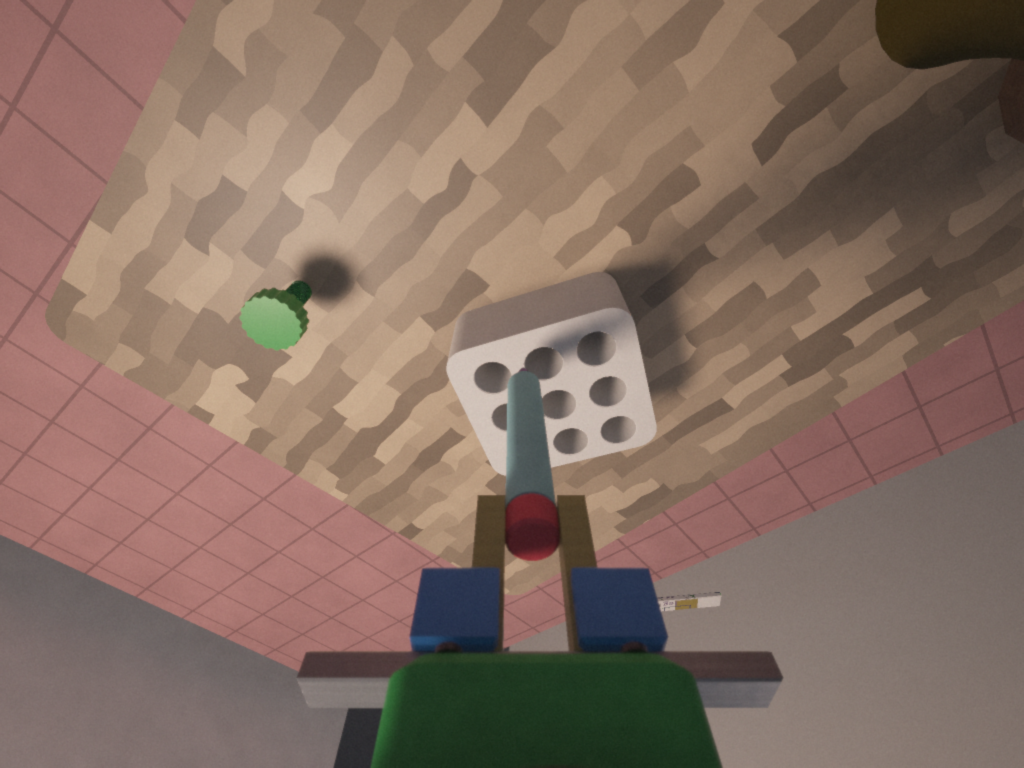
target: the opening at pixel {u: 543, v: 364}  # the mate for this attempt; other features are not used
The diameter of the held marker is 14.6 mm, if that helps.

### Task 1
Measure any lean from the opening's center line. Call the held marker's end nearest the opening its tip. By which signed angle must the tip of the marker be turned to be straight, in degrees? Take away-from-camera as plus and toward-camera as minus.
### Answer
-10.1°
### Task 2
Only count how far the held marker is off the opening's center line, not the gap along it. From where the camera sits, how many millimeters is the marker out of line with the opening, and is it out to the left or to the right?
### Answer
10 mm, to the left
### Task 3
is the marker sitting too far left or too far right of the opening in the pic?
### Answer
too far left
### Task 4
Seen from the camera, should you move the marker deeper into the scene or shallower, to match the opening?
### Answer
Deeper
